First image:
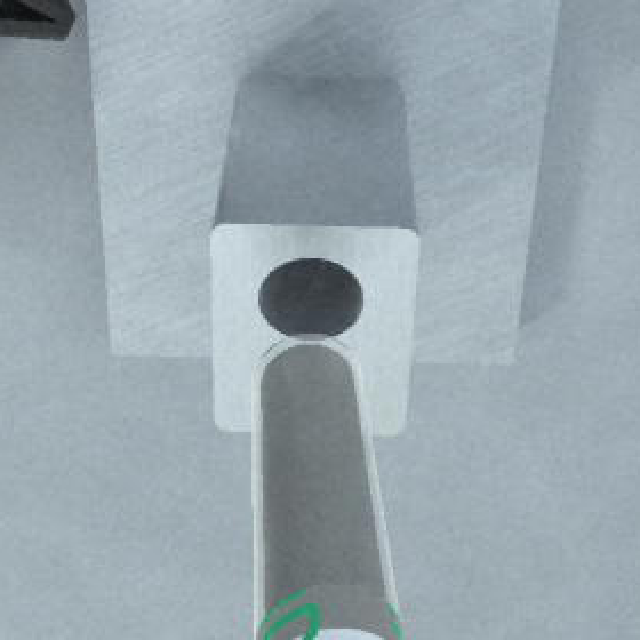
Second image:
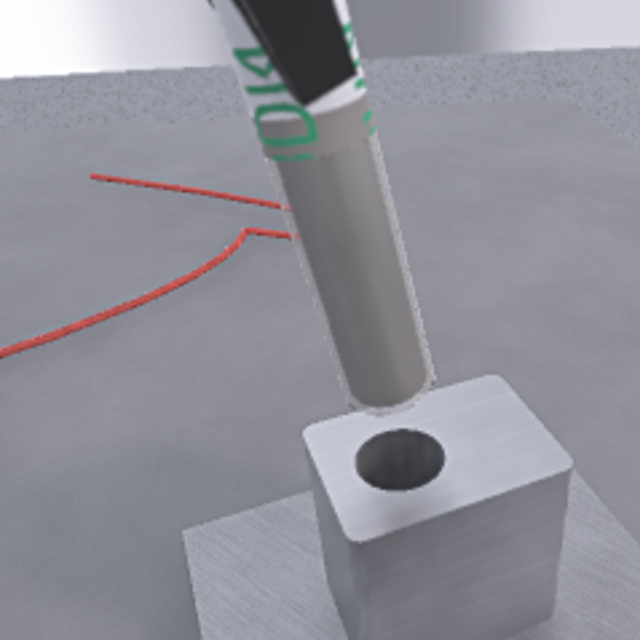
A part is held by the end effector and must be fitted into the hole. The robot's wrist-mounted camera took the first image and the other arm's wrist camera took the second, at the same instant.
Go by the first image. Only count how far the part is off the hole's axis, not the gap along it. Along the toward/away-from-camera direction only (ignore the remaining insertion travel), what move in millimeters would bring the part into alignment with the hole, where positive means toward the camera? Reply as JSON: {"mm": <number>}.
{"mm": -0.9}
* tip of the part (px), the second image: (391, 389)
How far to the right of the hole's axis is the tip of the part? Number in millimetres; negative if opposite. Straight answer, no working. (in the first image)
-0.2
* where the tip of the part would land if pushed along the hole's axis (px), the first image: (310, 295)
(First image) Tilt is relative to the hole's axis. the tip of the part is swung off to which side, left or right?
left
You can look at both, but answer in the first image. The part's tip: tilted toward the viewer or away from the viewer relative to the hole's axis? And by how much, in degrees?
9° away
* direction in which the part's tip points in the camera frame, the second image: [0.16, 0.82, 0.55]
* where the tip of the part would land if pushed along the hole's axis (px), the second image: (396, 460)
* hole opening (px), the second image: (400, 458)
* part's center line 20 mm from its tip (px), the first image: (315, 481)
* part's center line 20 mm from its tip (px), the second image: (361, 285)
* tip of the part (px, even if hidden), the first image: (306, 376)
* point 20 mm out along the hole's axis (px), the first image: (307, 402)
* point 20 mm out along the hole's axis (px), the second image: (394, 368)
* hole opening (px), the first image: (311, 300)
